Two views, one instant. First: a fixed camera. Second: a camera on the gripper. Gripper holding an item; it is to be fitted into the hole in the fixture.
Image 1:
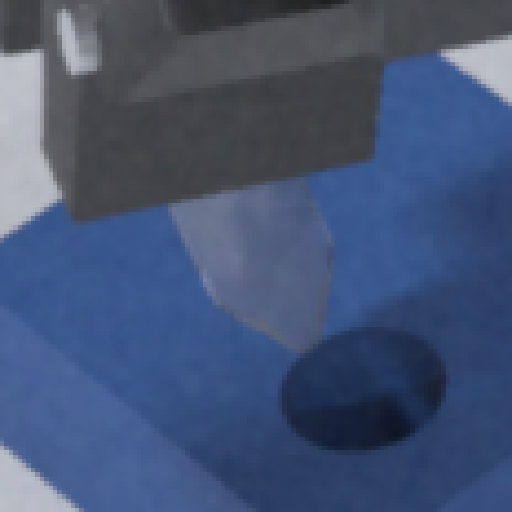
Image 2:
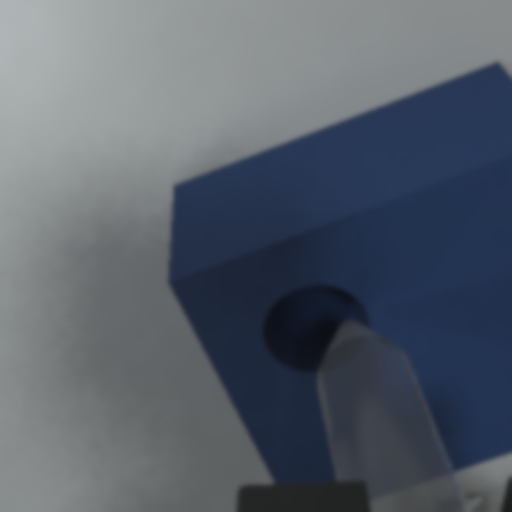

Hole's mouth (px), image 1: [363, 388]
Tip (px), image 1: [305, 339]
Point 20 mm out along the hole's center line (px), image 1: [333, 210]
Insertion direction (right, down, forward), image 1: [0.06, 0.82, 0.57]
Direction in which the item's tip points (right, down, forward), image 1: [0.23, 0.75, 0.62]
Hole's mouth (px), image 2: [316, 329]
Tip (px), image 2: [350, 330]
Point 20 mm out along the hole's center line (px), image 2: [343, 475]
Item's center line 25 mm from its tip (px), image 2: [399, 493]
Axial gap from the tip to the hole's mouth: 4 mm
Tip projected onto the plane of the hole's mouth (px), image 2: [344, 307]
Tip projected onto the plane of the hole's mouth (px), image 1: [312, 373]
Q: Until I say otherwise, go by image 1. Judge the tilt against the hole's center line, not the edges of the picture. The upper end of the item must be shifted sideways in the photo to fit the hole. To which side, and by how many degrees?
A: Right, 10°
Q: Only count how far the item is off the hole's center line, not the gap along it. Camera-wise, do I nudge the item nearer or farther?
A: nearer
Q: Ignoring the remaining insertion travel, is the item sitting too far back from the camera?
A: Yes.
